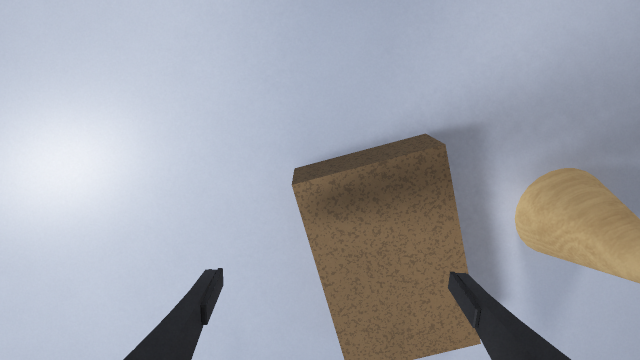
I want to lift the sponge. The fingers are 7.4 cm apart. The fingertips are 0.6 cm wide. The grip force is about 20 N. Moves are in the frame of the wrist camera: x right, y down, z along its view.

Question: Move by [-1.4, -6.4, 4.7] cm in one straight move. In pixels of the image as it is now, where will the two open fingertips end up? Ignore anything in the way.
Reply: [219, 107] and [383, 111]

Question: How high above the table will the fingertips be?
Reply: 0.4 cm

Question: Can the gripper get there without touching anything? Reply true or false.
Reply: false
